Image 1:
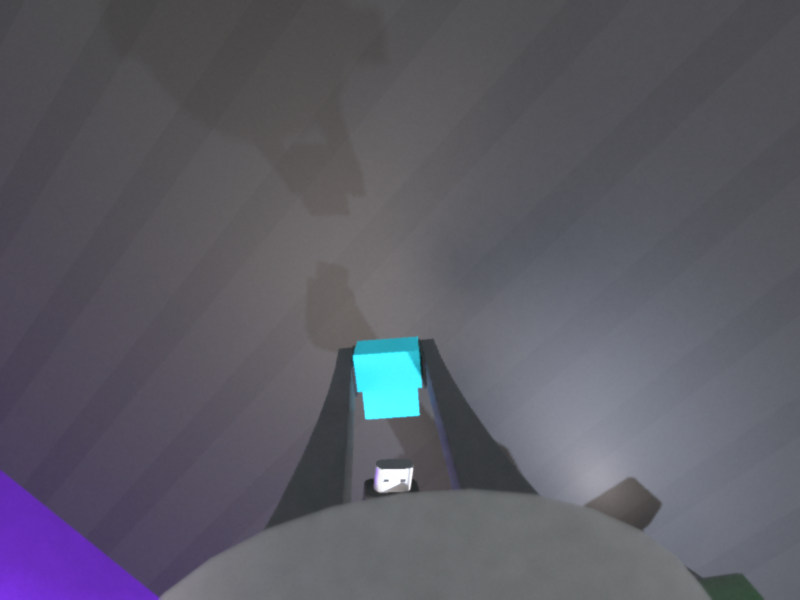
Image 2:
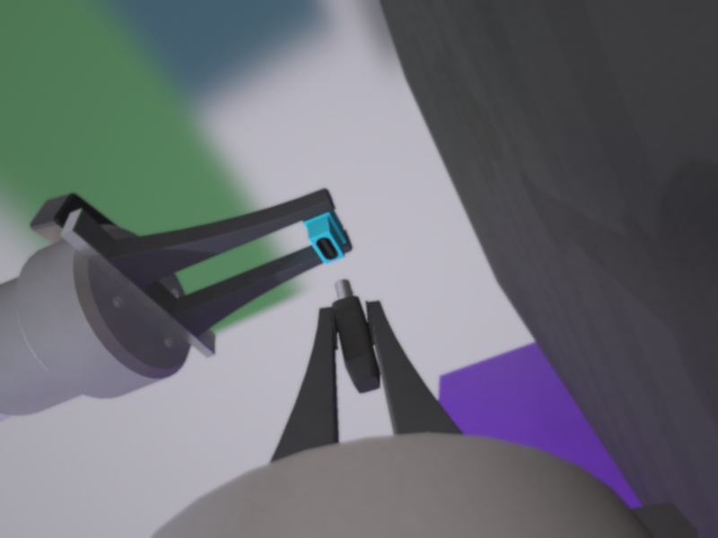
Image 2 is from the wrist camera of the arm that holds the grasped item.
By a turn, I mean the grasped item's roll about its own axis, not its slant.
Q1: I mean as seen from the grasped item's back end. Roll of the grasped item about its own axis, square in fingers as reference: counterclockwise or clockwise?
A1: counterclockwise
